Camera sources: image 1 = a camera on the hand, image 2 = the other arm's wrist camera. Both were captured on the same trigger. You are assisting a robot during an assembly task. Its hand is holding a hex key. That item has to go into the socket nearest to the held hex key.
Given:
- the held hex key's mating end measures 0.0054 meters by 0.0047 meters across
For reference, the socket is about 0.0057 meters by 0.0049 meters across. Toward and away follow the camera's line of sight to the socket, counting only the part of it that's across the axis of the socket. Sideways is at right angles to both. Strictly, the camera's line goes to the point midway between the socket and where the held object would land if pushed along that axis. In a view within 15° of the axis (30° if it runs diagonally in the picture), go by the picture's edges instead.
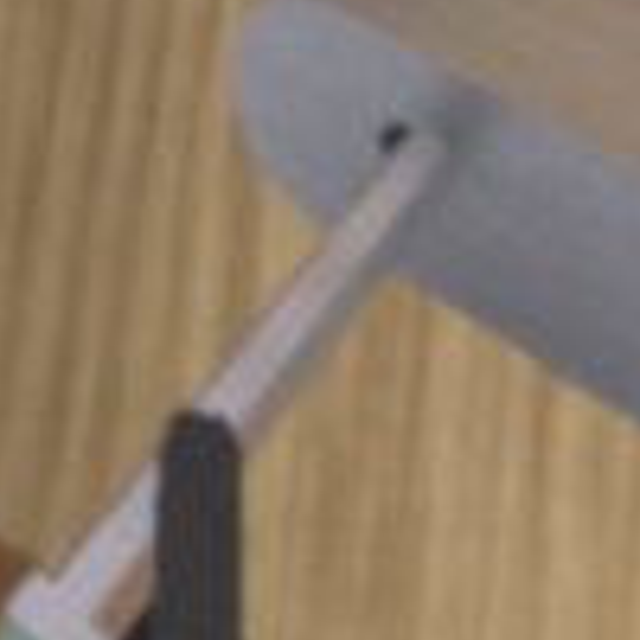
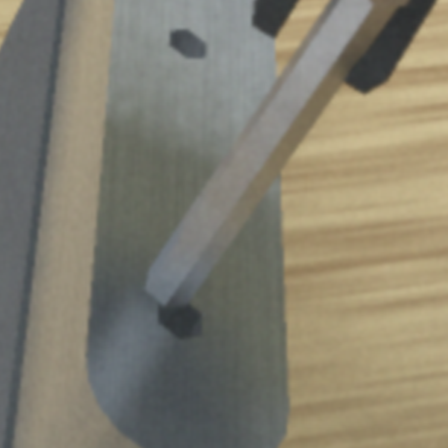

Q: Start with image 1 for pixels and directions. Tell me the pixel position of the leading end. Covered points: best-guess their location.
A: (433, 153)
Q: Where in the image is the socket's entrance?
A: (406, 152)
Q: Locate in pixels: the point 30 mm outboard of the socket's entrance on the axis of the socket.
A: (201, 418)
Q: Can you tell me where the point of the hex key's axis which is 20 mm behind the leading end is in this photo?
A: (303, 323)
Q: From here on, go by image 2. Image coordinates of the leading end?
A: (166, 289)
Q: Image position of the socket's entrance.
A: (180, 318)
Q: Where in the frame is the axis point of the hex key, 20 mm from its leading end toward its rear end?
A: (250, 166)
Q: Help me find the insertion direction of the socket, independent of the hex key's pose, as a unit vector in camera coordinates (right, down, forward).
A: [-0.44, 0.69, 0.58]
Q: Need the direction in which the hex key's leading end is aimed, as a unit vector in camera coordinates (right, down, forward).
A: [-0.46, 0.67, 0.59]
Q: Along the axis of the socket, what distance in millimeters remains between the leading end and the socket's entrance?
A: 0.6 mm
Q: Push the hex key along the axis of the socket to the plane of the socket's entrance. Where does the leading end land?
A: (164, 293)
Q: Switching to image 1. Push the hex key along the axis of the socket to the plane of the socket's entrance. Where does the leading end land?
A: (437, 149)
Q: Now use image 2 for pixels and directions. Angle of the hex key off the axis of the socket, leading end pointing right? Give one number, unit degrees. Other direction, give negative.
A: -1.2
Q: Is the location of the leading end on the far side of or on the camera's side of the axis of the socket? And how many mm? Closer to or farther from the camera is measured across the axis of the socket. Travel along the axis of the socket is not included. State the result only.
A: 1.7 mm to the far side
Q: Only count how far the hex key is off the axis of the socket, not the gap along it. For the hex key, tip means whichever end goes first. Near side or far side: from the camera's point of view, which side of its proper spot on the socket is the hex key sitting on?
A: Far side
